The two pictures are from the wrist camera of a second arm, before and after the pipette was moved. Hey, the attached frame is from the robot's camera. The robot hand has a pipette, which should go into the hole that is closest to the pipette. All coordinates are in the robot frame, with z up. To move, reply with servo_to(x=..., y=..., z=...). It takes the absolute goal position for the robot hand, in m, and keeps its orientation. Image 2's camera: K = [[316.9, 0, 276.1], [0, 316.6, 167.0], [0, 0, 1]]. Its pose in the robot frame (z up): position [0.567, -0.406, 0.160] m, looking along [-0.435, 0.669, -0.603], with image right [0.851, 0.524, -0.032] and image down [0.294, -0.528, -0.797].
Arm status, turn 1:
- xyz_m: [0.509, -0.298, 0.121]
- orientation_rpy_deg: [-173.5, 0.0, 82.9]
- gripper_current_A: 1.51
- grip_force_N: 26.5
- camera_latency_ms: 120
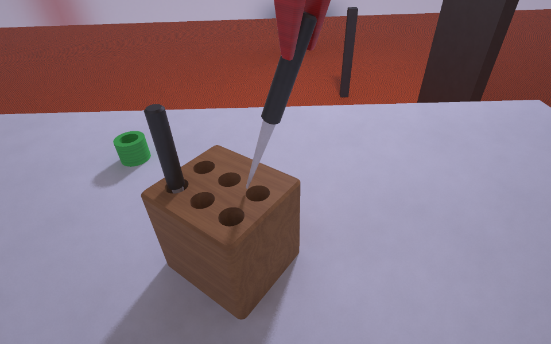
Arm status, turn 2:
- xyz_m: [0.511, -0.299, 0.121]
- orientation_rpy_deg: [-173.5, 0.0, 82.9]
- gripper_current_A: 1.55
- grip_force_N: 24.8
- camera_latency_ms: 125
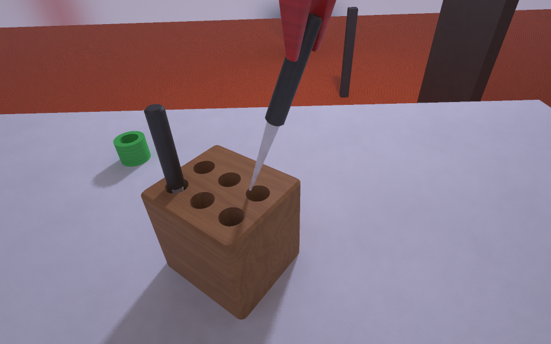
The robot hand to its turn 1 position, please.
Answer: servo_to(x=0.509, y=-0.298, z=0.121)
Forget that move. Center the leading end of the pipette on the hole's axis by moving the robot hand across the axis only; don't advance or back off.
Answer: servo_to(x=0.514, y=-0.297, z=0.121)
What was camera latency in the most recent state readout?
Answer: 125 ms
